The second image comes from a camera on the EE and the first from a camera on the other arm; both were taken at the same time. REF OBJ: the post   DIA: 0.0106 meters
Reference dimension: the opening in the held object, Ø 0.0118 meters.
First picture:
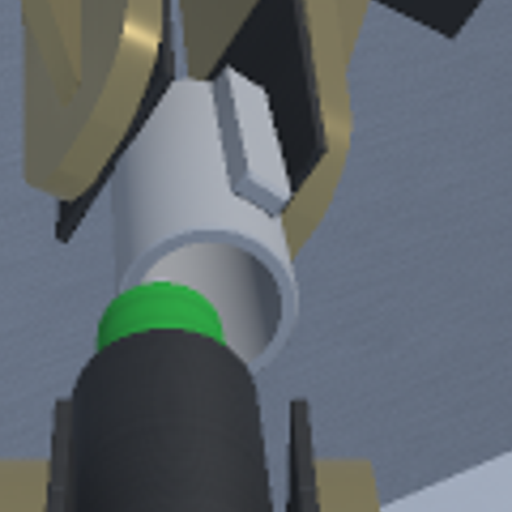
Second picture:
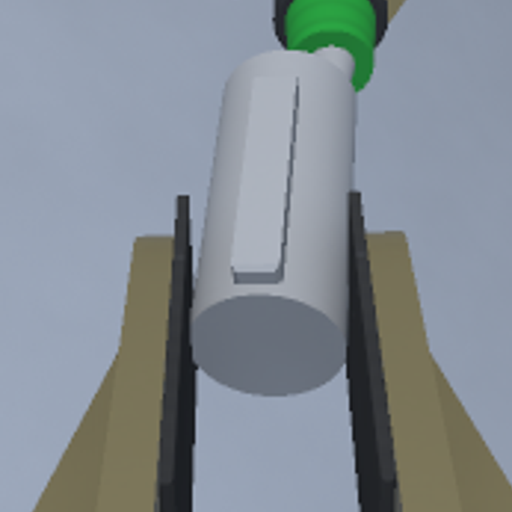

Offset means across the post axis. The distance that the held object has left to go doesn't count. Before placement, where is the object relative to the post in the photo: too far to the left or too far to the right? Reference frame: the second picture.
It's too far to the left.
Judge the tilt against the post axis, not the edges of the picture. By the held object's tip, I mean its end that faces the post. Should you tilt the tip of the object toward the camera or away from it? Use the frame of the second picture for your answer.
away
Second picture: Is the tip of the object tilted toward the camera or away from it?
toward
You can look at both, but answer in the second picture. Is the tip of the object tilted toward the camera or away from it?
toward
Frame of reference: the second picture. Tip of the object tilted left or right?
Right
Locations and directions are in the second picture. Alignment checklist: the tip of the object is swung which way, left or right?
right
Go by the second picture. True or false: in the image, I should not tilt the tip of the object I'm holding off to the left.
False
